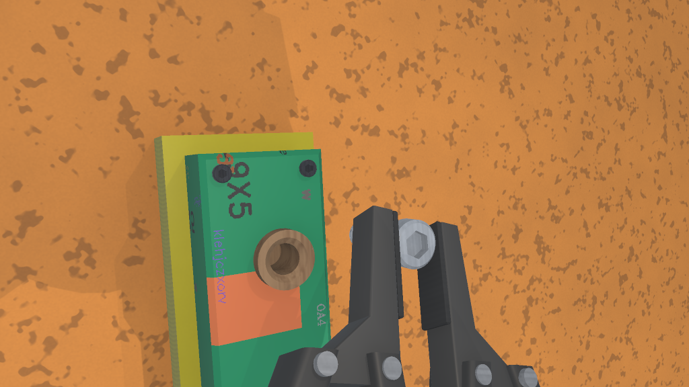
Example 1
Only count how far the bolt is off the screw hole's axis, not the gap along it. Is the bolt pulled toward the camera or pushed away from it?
pushed
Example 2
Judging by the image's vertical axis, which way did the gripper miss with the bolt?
Up
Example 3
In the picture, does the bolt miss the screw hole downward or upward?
It misses upward in the picture.
